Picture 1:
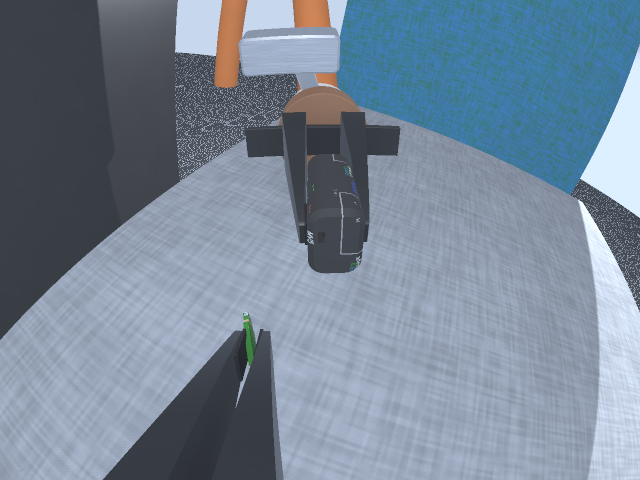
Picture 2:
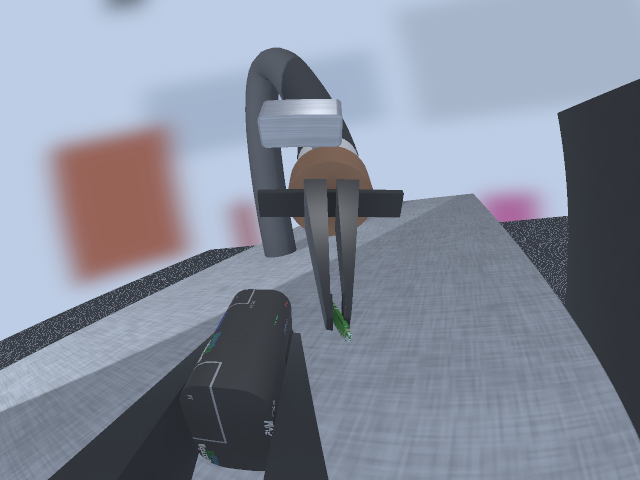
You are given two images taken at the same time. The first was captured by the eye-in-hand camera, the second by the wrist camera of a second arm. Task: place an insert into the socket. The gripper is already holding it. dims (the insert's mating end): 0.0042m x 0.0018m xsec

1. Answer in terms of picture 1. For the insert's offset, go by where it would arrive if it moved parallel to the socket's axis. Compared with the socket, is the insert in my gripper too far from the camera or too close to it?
It's too far from the camera.
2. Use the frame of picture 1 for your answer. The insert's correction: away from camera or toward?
Toward the camera.
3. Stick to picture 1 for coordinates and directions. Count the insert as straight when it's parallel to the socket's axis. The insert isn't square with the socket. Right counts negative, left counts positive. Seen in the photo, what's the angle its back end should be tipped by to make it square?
13°
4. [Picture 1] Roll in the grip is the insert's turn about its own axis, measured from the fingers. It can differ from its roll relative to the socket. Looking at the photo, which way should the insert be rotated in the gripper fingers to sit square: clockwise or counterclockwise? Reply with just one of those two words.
clockwise
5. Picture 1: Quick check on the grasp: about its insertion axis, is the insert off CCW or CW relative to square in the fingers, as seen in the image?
CCW
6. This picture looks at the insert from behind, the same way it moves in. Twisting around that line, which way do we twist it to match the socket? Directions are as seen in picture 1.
Clockwise.
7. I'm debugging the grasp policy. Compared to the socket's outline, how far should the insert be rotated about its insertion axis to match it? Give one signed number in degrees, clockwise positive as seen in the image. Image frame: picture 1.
10°
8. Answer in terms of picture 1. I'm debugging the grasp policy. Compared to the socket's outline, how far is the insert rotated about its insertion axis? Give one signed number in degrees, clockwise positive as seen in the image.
-10°
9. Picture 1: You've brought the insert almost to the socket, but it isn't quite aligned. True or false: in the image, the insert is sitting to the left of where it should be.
True
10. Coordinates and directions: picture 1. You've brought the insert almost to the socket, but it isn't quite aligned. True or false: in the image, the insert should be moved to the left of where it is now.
False
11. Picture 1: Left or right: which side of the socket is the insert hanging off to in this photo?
left
